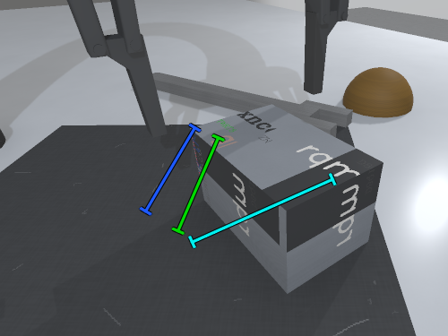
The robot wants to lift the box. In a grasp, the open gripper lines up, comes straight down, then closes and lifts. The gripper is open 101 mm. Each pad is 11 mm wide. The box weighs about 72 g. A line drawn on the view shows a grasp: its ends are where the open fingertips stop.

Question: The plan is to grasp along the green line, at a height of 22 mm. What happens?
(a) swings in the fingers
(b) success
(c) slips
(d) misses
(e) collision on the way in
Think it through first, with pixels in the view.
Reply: Open fingertips: [178, 230] and [218, 137]
Way in: clear.
The fingers overlap it by 31 mm from their tips.
They meet a corner or a slope.
That's too steep for friction to hold.
Answer: c
